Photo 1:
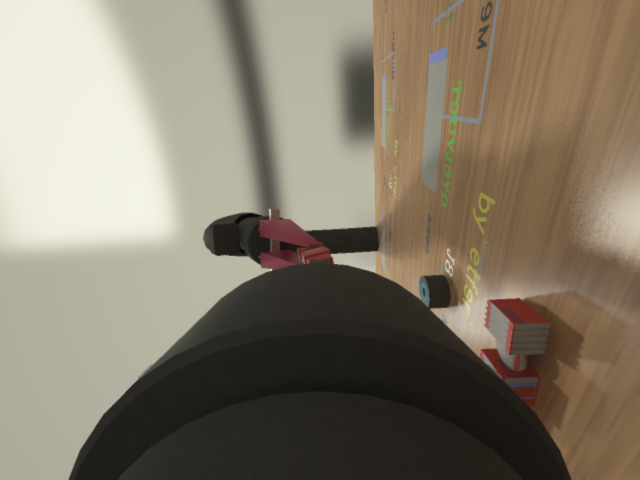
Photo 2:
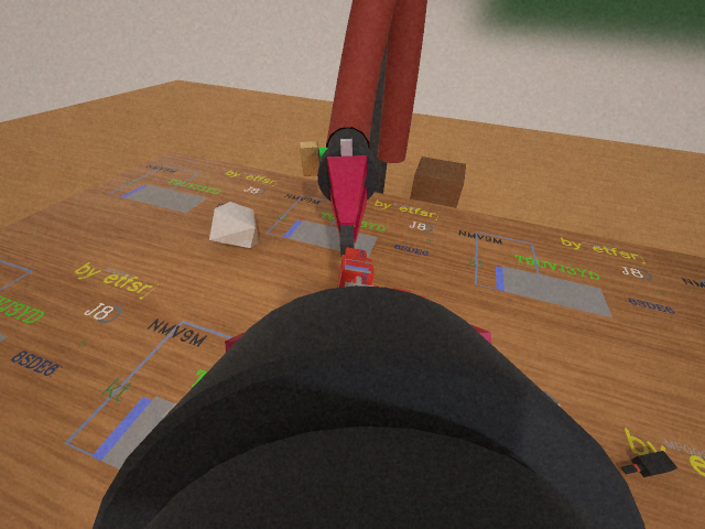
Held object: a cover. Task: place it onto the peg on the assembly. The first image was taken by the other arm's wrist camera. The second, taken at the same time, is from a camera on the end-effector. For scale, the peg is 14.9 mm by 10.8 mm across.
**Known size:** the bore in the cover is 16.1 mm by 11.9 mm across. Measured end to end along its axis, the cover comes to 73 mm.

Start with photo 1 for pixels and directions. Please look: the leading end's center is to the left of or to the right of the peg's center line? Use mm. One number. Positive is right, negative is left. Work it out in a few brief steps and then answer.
Leading end at (322, 268), peg at (319, 266)
Gap along the axis ≈ 12.5 mm
Pushed straight on, it lands at (323, 272)
Its miss has a component of 3.2 px right
Scale that way ≈ 1.34 px/mm
Offset = 3.2 / 1.34 = 2.4 mm
Answer: +2.4

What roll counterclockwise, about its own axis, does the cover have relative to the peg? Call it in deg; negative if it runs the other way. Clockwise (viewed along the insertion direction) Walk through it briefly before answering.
Across its leading end, its midline runs from (311, 272) to (334, 265)
Matched to the peg, that would run from (310, 269) to (335, 268)
So it's rolled about 13° clockwise
Answer: -13

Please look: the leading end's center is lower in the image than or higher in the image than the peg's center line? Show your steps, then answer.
Leading end at (322, 268), peg at (319, 266)
Gap along the axis ≈ 12.5 mm
Pushed straight on, it lands at (323, 272)
Its miss has a component of 6.4 px toward the bottom of the picture
Scale that way ≈ 1.31 px/mm
Offset = 6.4 / 1.31 = 4.9 mm
Answer: lower

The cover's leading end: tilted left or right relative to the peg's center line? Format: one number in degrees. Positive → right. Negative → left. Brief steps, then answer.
Leading end at (322, 268)
50 mm back along its center line: (313, 257)
If it were straight, that would be at (322, 256)
The difference has a component of 8.8 px left
At about 1.03 px/mm, that's 8.8 / 1.03 = 8.5 mm
Its rear end leans asin(8.5 / 50) = 10° that way, so its leading end points right
Answer: +10

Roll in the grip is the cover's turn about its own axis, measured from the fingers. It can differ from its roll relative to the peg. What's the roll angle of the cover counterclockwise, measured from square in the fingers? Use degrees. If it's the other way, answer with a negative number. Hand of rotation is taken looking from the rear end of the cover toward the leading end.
-13
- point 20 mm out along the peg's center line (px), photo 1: (319, 260)
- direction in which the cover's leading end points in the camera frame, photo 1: [0.17, 0.12, -0.98]
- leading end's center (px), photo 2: (353, 260)
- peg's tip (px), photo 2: (347, 248)
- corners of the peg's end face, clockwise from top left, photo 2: (339, 240), (353, 240), (354, 256), (340, 256)
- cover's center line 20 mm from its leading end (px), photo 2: (354, 273)
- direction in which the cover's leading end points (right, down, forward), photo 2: [-0.02, -0.46, 0.89]
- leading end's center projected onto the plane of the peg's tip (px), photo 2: (353, 250)
